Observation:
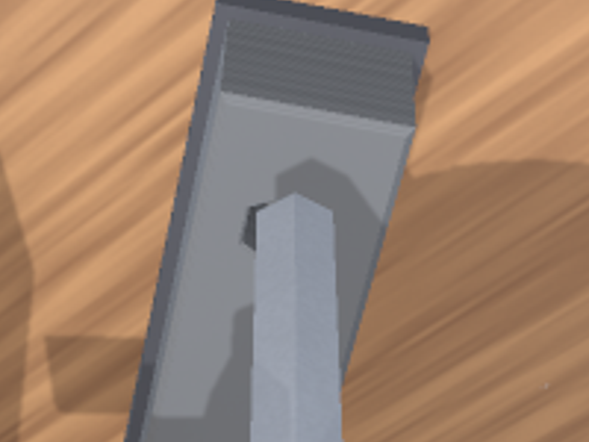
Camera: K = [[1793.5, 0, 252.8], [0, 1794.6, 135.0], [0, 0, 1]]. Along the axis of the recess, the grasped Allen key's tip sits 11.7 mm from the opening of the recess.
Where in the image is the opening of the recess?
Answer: (282, 233)
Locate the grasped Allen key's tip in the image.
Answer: (294, 227)
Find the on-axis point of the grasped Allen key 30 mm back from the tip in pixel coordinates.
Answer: (296, 408)
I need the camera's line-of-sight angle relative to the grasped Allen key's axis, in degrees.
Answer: 33 degrees
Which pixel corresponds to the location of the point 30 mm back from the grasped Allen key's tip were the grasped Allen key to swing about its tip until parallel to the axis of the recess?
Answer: (287, 419)
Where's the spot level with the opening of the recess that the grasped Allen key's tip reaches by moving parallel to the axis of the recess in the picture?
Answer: (297, 165)
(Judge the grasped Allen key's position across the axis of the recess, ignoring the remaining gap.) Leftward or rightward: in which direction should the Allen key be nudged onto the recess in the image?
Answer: Leftward
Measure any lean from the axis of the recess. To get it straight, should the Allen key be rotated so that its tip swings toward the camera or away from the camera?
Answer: Toward the camera
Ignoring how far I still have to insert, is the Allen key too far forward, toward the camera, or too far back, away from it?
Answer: It's too far forward.
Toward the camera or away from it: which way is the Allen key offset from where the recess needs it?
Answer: Toward
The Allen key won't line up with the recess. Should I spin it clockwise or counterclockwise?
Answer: Spin it 12° clockwise.
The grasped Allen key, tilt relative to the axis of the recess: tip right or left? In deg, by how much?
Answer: left, 1 degree
